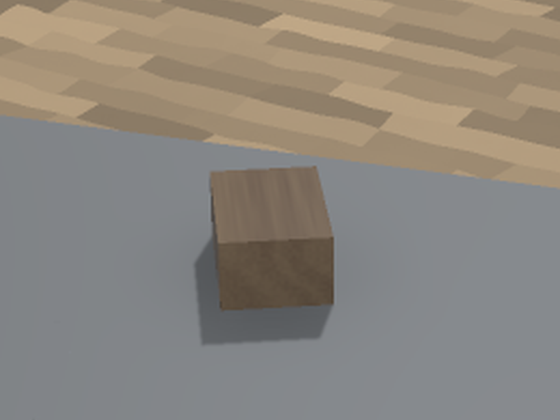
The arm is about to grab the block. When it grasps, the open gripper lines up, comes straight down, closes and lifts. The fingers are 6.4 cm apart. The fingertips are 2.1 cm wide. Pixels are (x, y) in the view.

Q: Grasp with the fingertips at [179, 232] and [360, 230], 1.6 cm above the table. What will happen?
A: It's held firmly, and lifts cleanly.
